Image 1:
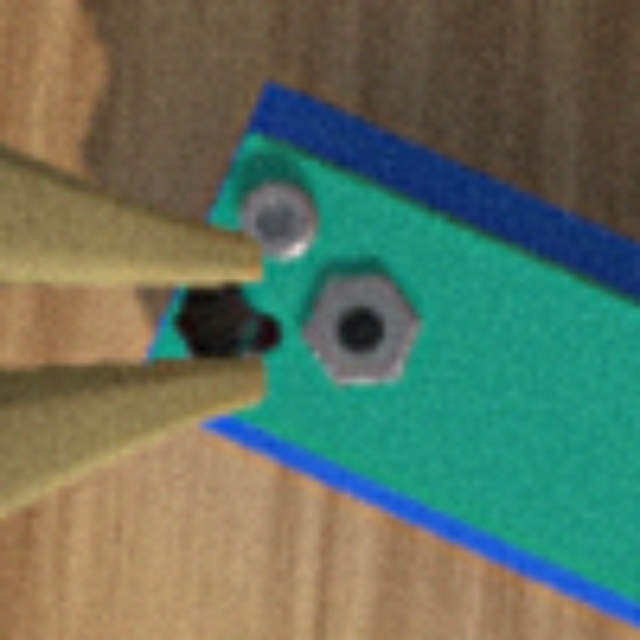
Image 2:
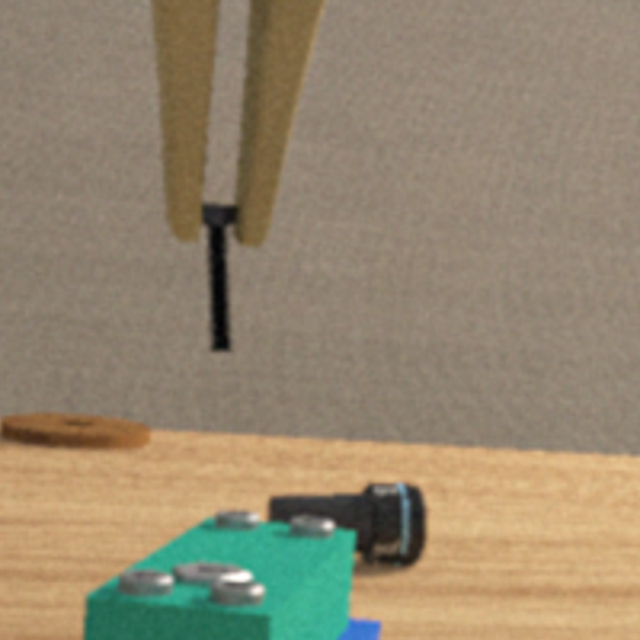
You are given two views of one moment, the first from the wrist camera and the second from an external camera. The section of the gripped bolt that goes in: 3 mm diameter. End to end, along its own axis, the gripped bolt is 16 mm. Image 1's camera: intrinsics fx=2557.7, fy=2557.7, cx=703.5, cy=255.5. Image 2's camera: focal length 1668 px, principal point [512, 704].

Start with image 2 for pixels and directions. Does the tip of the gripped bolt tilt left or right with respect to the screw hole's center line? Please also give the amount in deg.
Right, 5°
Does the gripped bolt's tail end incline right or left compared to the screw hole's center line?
Left
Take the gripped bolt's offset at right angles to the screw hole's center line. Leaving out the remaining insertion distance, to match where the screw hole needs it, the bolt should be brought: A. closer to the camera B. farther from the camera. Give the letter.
B
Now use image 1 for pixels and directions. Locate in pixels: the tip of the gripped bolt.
[263, 334]
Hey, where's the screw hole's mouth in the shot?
[359, 329]
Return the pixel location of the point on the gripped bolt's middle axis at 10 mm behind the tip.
[232, 325]
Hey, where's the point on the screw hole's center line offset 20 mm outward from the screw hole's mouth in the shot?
[298, 333]
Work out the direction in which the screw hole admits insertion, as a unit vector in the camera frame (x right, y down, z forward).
[0.09, 0.02, 1.00]
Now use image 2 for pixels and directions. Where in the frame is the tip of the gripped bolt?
[221, 351]
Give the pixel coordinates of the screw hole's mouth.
[211, 569]
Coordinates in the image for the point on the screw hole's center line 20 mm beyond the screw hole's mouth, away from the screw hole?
[218, 403]
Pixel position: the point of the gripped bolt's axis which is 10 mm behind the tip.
[218, 262]
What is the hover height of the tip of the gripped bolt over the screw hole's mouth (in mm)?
26.2 mm
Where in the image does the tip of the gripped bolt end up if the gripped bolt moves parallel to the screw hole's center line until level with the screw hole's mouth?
[212, 571]
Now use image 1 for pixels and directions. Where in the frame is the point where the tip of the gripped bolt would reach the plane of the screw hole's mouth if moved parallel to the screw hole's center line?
[347, 329]
